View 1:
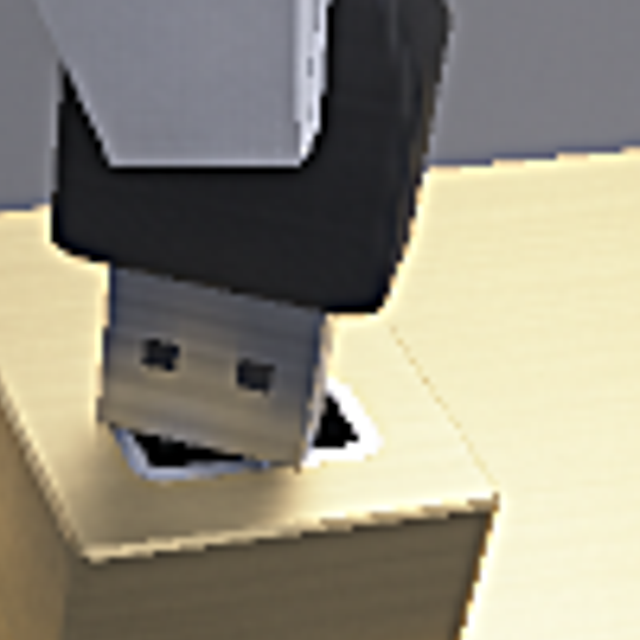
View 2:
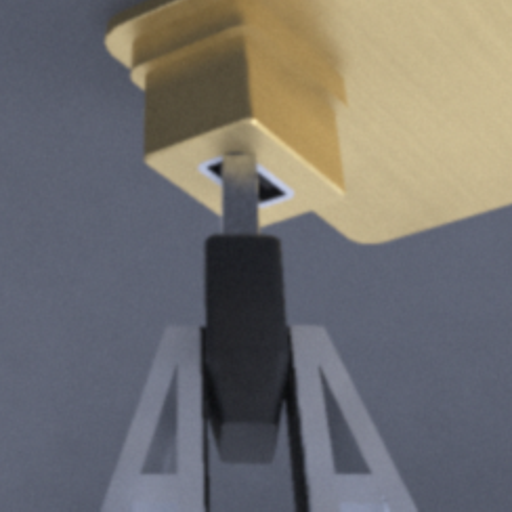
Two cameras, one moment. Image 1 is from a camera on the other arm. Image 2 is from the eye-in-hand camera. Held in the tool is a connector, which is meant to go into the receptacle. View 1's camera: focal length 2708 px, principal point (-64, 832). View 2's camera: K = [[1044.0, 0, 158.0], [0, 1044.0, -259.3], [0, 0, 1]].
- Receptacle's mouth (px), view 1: (242, 429)
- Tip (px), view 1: (207, 426)
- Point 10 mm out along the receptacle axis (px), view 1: (269, 280)
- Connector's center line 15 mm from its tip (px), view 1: (236, 196)
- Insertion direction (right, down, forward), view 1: [-0.07, 0.70, 0.71]
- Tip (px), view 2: (238, 177)
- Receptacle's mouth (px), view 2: (247, 180)
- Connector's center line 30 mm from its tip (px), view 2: (247, 430)
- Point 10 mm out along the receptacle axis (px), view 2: (251, 255)
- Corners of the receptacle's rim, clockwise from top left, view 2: (204, 166), (237, 155), (288, 194), (256, 204)
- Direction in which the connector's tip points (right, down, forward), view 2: [0.03, -0.61, 0.79]
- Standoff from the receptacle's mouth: 0.0005 m
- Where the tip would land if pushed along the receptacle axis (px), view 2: (238, 173)
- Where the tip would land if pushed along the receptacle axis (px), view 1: (205, 433)
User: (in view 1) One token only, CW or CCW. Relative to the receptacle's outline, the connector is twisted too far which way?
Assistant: CW
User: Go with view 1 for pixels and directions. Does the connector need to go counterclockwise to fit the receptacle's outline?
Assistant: Yes
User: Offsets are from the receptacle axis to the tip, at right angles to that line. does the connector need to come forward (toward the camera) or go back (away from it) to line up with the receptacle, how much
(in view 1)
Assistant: back, 1.0 mm
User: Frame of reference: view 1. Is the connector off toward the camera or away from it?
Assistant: toward
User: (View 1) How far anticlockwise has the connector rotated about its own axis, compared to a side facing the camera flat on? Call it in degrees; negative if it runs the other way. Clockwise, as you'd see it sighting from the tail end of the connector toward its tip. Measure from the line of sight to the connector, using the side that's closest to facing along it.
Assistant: -10.4
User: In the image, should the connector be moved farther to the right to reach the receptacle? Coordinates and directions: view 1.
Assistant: Yes
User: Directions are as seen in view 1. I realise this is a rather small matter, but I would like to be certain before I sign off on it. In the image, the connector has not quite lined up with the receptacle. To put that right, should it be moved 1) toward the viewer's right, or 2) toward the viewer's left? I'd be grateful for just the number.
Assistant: 1
